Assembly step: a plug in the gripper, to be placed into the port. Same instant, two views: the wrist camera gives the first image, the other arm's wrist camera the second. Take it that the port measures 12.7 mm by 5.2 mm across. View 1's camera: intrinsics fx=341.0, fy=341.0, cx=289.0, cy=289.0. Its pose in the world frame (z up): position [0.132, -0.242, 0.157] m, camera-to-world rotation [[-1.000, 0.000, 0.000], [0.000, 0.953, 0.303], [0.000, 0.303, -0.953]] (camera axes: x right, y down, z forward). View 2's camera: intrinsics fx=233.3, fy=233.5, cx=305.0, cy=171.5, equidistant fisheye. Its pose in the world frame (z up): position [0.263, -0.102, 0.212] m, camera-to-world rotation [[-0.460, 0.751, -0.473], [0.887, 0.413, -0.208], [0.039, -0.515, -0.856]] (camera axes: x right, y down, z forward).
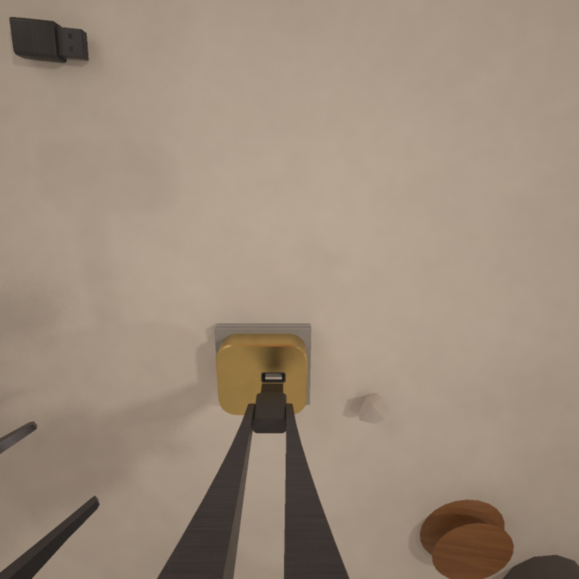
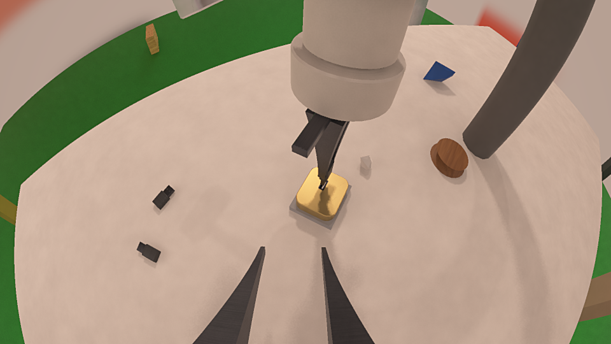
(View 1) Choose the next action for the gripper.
It's lined up and straight, so slide it straight in.

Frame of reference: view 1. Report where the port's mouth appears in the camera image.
(273, 377)

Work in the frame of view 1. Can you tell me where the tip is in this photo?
(272, 386)

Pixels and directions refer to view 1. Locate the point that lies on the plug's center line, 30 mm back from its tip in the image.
(269, 422)

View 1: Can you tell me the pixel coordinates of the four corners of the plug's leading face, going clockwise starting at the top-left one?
(261, 382), (283, 382), (283, 389), (261, 389)

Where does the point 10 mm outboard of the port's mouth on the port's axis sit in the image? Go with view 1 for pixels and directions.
(272, 387)

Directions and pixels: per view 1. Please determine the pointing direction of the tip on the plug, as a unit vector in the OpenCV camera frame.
[0.00, -0.30, 0.95]

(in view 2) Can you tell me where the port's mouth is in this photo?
(323, 184)

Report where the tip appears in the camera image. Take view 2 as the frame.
(324, 180)

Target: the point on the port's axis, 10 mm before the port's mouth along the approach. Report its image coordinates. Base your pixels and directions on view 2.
(324, 180)

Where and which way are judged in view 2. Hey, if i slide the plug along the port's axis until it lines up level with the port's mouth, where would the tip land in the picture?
(323, 184)

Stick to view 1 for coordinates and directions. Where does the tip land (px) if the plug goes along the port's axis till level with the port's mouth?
(273, 377)
